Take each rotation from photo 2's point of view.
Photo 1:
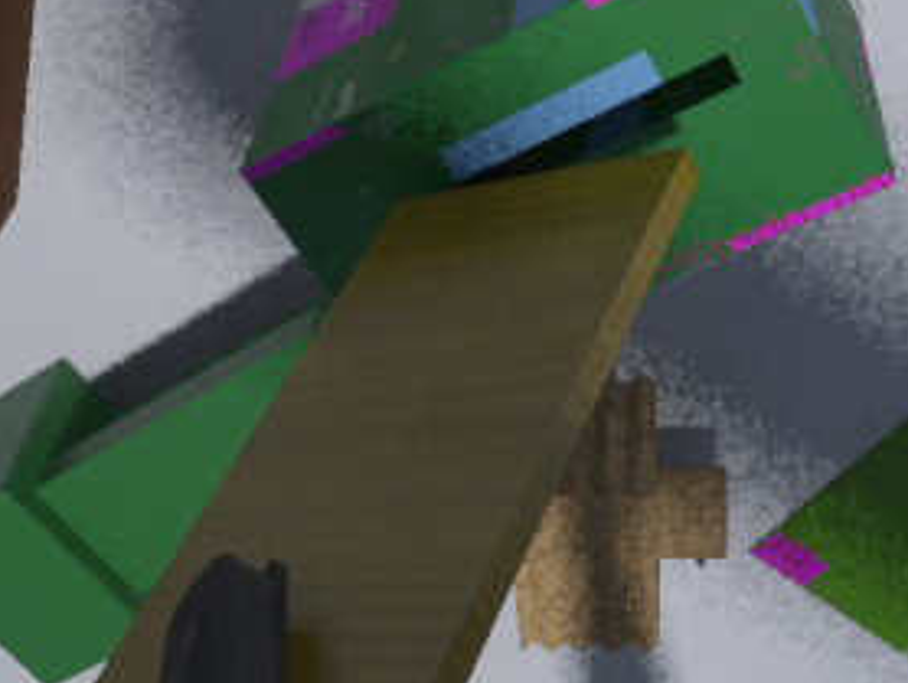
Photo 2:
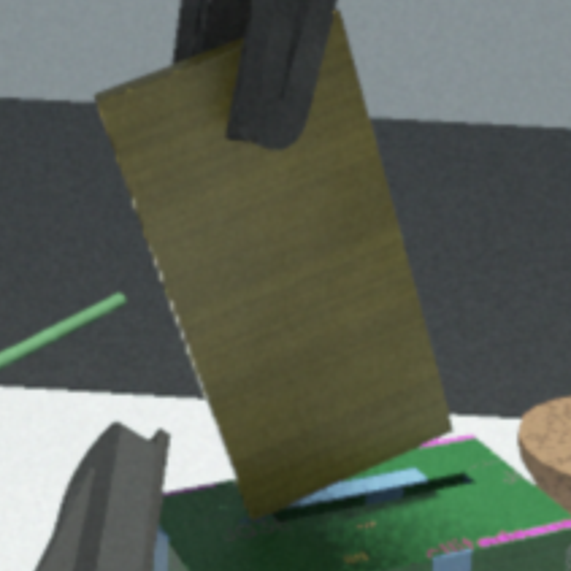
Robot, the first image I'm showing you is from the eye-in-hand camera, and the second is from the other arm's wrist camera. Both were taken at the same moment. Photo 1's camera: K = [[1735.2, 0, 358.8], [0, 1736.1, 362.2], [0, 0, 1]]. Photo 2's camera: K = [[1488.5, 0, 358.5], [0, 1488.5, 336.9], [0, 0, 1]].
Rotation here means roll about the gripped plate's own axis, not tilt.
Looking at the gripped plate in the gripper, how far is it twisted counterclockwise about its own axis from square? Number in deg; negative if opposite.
-22
